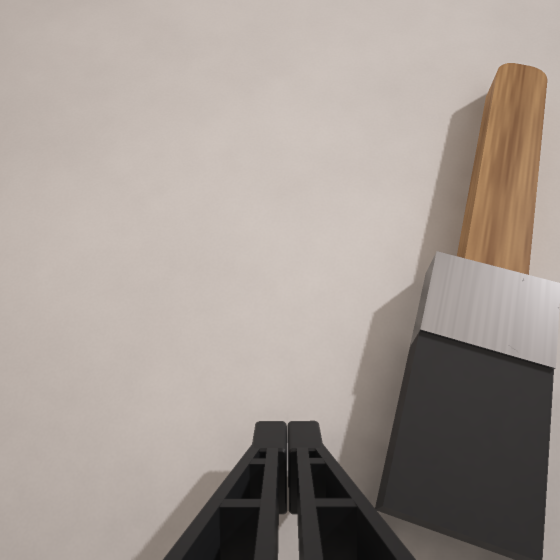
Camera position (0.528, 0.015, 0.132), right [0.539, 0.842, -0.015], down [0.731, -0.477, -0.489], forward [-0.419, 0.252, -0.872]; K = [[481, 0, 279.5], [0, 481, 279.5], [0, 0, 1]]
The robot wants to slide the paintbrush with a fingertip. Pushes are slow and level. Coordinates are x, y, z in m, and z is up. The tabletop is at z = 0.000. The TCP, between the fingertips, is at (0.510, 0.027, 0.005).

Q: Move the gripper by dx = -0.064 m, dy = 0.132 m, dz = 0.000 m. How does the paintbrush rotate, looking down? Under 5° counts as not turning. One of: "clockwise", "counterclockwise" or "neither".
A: neither

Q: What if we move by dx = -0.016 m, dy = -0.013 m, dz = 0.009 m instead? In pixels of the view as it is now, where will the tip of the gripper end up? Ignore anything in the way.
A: (205, 416)
